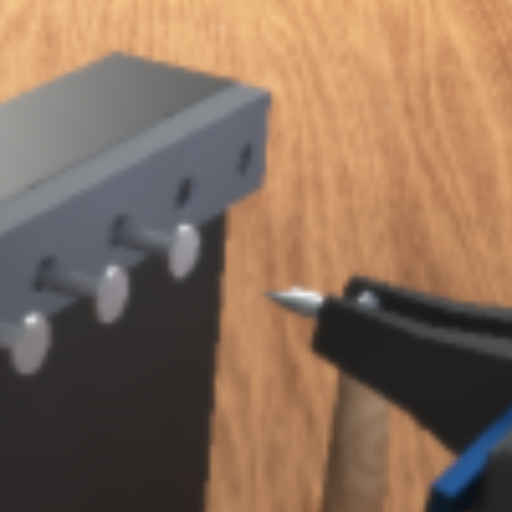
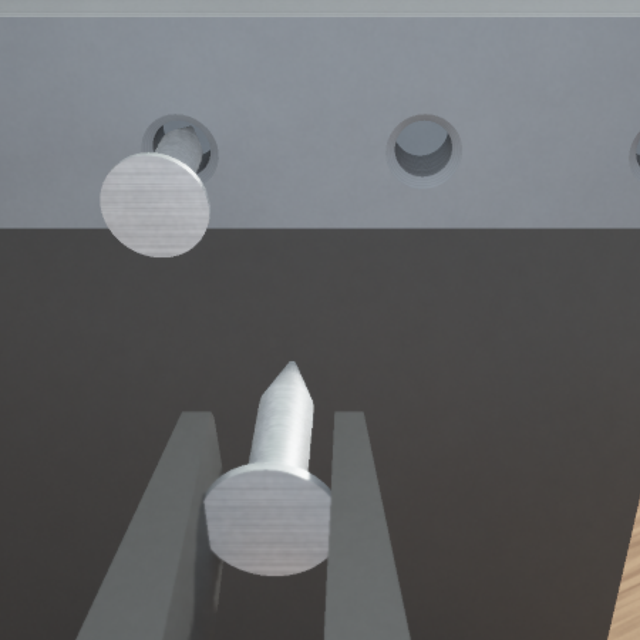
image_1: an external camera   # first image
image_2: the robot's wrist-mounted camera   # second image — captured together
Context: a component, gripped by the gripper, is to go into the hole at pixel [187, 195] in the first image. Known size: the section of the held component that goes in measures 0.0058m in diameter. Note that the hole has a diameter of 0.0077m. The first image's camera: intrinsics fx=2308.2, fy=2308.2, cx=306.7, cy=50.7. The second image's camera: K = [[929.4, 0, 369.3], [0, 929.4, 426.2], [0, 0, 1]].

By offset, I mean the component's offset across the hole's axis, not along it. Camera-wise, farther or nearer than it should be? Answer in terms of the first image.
Nearer

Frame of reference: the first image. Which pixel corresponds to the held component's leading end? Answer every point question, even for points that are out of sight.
[264, 293]

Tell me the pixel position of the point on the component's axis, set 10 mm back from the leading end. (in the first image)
[300, 303]

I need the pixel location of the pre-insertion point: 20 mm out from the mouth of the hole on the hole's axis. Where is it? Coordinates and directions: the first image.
[256, 213]

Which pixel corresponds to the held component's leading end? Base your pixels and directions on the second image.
[292, 364]

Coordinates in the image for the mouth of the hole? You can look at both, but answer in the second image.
[423, 152]

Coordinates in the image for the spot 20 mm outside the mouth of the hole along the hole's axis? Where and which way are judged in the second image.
[431, 214]

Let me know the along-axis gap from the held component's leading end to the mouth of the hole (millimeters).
32.1

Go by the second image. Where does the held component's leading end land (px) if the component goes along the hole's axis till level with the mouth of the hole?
[307, 241]

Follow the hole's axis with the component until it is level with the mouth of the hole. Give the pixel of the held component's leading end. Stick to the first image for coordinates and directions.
[151, 261]
